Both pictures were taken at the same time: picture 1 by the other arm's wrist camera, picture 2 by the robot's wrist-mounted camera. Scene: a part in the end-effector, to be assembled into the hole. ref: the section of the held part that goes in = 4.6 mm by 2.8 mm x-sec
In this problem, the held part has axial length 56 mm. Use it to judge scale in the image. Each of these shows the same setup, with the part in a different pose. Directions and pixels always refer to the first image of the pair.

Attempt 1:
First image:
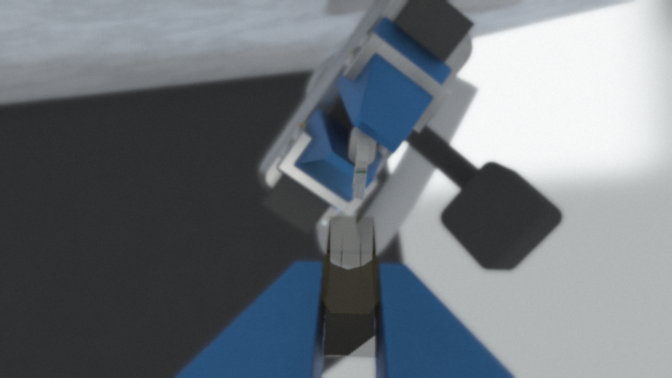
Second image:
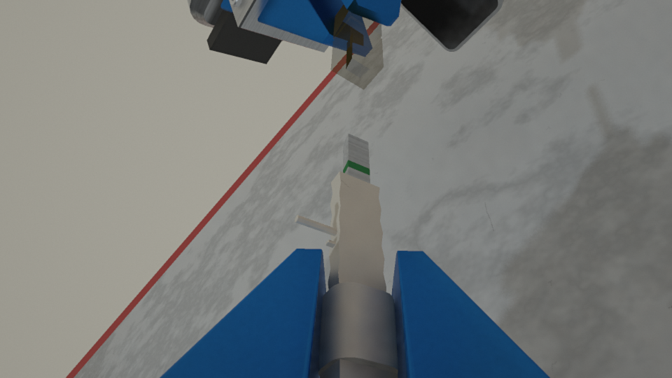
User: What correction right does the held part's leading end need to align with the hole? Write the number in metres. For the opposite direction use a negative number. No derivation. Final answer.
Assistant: -0.0016

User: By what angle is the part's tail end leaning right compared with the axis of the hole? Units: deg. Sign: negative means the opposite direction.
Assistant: 2.0

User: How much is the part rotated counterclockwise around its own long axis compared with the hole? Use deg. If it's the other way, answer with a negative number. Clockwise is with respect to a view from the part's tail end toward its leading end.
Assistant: 5.6

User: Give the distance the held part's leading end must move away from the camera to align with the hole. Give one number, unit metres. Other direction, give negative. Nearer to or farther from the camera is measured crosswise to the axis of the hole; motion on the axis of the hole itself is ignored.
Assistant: -0.0015

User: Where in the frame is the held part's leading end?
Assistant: (358, 191)

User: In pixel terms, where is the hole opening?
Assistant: (351, 240)

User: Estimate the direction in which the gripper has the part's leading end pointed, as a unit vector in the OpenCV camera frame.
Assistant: [-0.07, 0.37, -0.92]

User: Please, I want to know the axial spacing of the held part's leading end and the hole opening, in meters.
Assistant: 0.0285 m

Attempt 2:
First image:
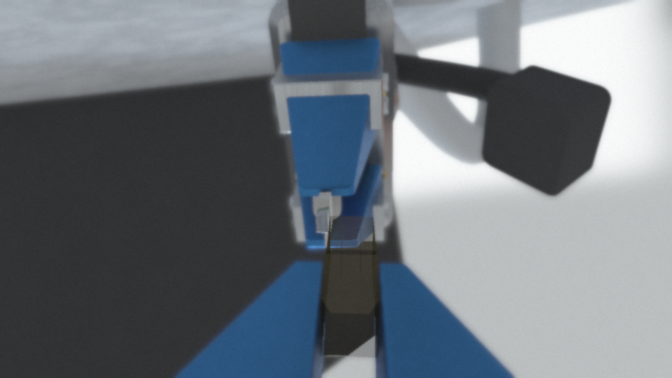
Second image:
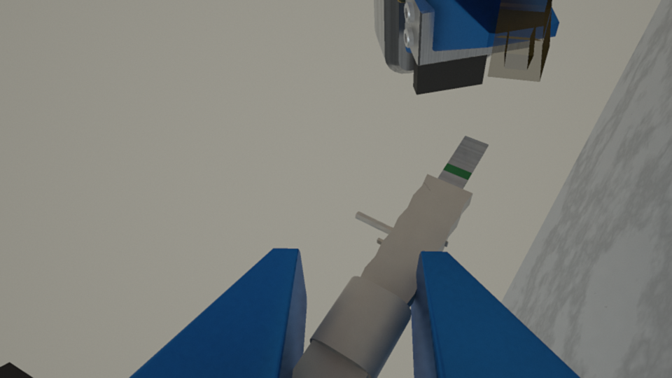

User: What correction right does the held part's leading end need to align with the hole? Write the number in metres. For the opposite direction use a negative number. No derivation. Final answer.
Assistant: 0.0063

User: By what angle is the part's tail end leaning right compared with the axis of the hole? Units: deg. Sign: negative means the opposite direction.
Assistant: -0.2

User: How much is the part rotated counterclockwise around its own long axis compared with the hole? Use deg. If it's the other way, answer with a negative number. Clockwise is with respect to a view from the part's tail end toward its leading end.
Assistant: -3.4

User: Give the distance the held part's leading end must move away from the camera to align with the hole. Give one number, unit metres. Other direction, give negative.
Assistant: -0.0053

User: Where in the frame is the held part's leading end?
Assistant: (322, 223)

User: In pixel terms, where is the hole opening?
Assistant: (351, 240)

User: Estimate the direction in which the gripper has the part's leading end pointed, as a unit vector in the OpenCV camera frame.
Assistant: [-0.01, 0.11, -0.99]

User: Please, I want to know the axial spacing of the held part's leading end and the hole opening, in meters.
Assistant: 0.0171 m
